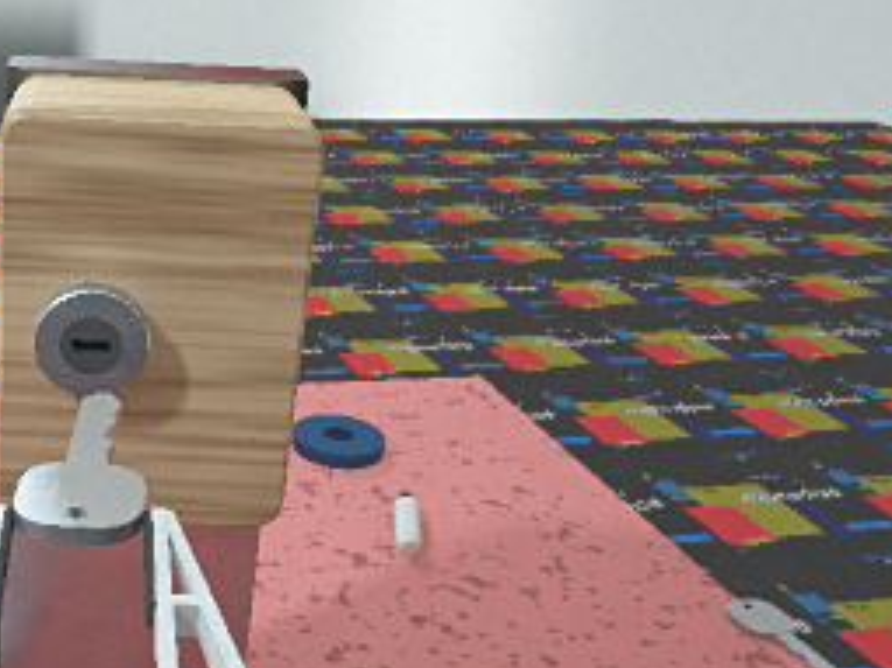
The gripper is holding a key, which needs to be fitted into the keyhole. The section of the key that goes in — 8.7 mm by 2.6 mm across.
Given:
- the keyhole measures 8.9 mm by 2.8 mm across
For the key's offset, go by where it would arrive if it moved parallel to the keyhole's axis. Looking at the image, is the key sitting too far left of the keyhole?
No
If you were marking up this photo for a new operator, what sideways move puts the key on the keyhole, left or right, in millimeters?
Left, 3 mm
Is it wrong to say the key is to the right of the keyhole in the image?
No
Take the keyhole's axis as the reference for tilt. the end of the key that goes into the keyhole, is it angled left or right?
right
